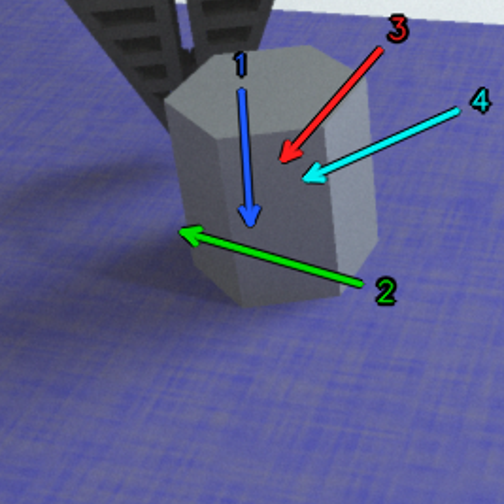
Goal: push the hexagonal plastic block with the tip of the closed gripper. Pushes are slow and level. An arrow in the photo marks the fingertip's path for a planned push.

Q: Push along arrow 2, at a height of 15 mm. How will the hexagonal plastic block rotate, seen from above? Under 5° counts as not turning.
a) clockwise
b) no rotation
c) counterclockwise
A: a
